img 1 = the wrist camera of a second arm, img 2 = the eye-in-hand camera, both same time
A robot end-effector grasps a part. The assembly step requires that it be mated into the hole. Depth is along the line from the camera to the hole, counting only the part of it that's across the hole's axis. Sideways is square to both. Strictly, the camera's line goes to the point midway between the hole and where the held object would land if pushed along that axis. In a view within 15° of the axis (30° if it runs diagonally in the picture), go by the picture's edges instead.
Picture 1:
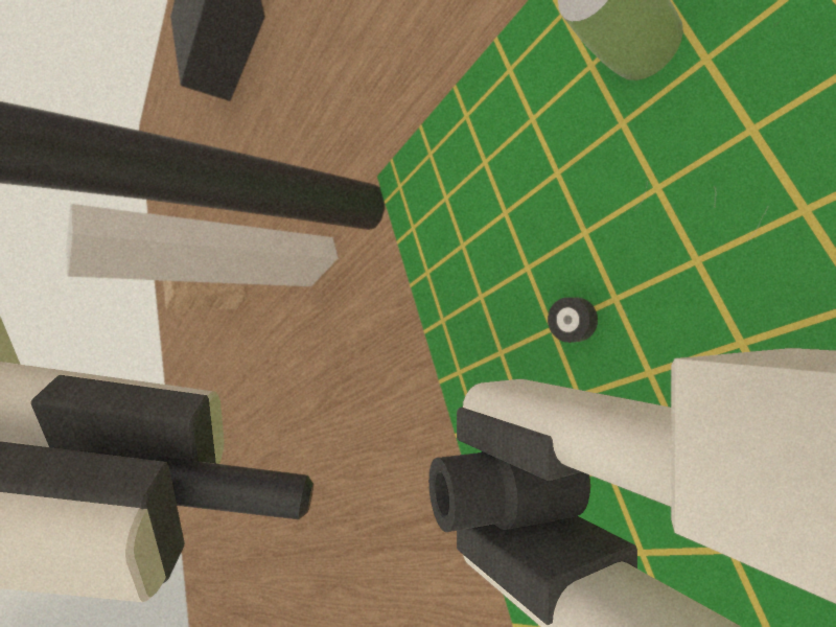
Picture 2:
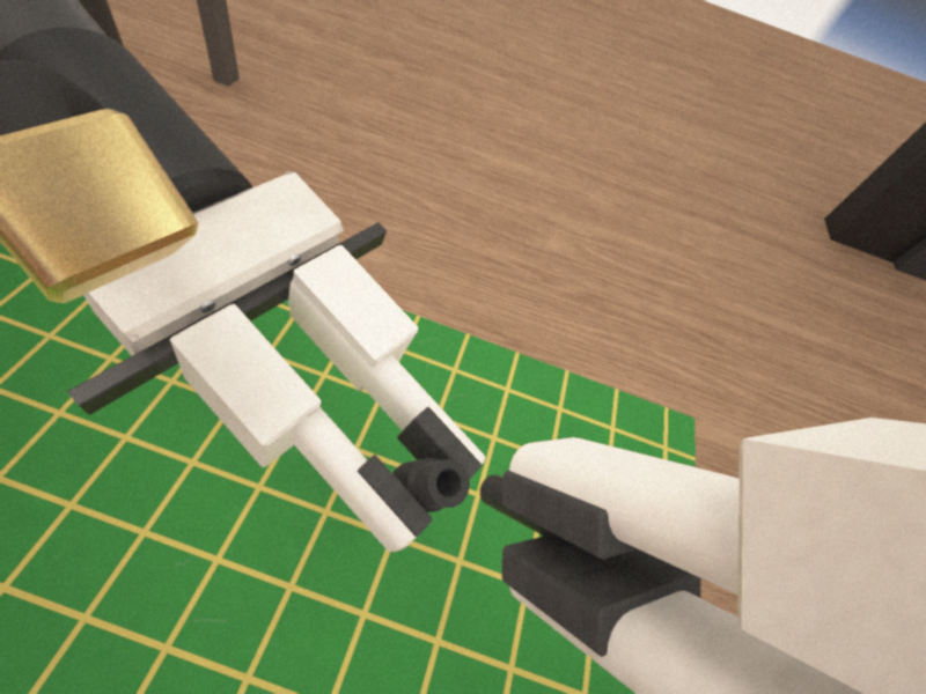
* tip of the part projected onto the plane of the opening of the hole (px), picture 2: [444, 490]
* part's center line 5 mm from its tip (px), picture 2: [500, 493]
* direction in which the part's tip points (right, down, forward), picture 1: [0.98, 0.16, 0.09]
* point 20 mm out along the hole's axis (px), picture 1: [346, 507]
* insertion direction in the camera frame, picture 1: [0.95, 0.00, 0.33]
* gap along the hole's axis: 26.9 mm
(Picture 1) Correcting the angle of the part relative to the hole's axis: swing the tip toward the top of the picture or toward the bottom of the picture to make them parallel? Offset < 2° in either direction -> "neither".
up
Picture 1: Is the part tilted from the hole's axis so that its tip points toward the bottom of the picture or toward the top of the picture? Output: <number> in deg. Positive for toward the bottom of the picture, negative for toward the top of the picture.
13.9
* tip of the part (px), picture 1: [310, 497]
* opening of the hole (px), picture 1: [440, 493]
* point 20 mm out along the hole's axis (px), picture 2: [481, 480]
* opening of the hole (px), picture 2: [449, 483]
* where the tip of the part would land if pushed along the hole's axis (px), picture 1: [439, 480]
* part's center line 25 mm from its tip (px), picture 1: [177, 481]
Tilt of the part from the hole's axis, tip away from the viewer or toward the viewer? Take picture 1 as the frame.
toward
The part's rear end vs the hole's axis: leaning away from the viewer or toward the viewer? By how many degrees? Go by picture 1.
away, 9.0°
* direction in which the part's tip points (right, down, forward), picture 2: [-0.50, -0.01, 0.87]
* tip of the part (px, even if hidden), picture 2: [489, 488]
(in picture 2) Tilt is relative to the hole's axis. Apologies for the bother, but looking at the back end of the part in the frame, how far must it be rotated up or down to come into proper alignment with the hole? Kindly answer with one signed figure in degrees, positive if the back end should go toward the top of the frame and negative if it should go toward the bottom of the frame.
+16.5°
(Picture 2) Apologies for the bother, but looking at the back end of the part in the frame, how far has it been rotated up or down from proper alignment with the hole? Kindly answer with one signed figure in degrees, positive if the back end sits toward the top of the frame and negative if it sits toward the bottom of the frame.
-16.5°
